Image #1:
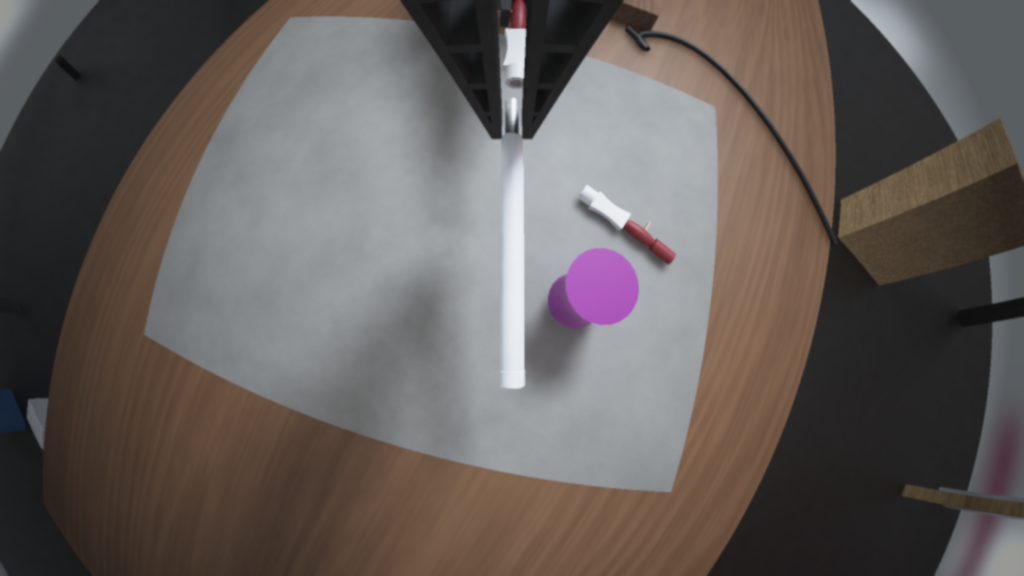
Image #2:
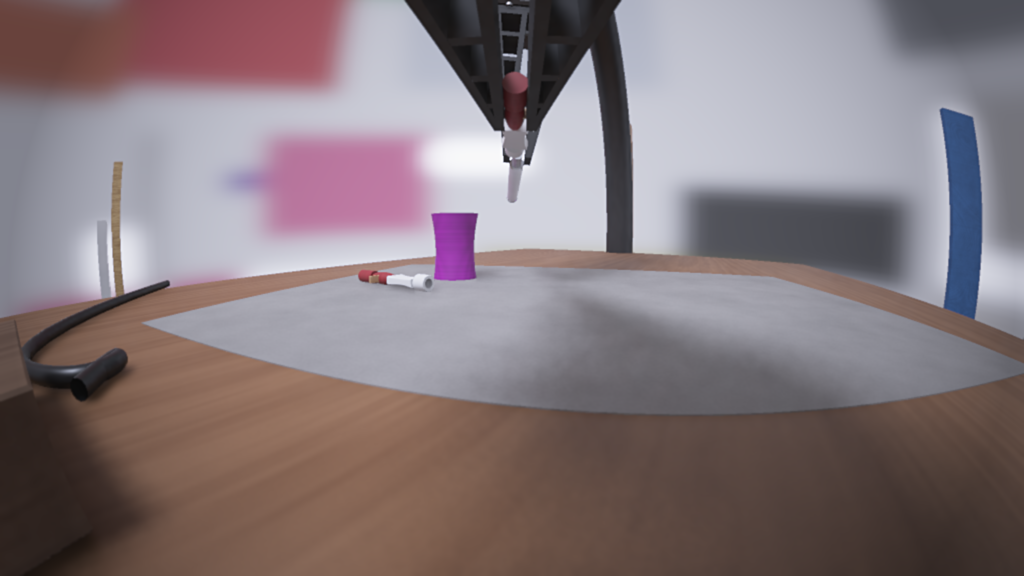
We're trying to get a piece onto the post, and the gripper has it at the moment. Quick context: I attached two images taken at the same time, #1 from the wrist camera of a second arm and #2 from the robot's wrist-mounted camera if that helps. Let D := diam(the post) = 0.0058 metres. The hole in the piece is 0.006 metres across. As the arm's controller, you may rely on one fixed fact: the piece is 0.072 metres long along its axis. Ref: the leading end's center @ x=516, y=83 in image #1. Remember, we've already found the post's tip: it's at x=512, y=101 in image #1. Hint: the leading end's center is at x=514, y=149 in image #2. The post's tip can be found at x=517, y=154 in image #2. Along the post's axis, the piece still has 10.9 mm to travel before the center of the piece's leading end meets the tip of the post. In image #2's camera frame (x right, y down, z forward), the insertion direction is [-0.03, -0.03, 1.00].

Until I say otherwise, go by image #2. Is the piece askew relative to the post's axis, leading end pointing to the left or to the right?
right

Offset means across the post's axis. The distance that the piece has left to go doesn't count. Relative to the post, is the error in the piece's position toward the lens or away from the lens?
Toward the lens
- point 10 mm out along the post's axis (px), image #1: x=512, y=83
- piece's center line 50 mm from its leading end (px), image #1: x=518, y=10
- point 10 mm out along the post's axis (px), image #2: x=518, y=148
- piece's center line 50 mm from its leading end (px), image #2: x=514, y=109
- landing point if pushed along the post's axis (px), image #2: x=513, y=156
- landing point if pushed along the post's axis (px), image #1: x=516, y=103

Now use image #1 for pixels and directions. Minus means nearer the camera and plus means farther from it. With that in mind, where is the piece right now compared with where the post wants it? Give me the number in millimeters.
+1.3 mm

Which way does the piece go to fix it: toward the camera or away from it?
Toward the camera, 1.3 mm.

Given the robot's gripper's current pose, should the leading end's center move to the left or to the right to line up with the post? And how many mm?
left, 2.0 mm

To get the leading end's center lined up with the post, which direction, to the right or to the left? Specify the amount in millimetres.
left, 2.0 mm
